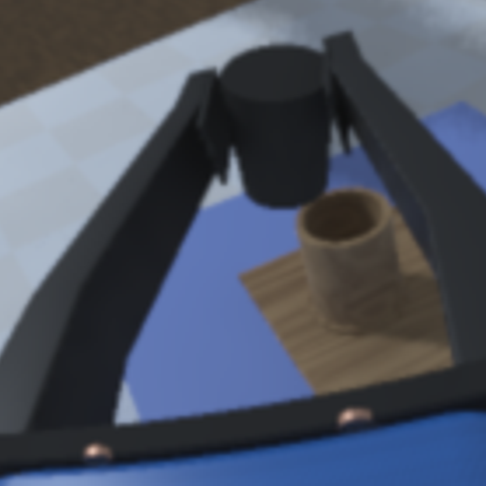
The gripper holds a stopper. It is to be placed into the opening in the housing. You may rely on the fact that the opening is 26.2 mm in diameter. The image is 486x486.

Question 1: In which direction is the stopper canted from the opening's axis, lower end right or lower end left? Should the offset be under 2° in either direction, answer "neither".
Left
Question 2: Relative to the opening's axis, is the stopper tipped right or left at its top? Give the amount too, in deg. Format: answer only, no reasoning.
Right, 7°
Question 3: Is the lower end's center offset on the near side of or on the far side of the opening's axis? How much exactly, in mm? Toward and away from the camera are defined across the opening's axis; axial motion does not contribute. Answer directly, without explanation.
Near side, 29.5 mm
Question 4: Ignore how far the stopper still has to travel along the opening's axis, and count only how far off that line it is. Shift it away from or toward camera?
Away
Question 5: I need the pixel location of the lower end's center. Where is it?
(285, 182)
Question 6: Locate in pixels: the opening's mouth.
(342, 215)
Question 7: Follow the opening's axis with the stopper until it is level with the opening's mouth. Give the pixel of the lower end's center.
(310, 285)
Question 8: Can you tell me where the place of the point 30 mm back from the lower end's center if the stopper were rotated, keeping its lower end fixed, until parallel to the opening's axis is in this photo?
(261, 82)
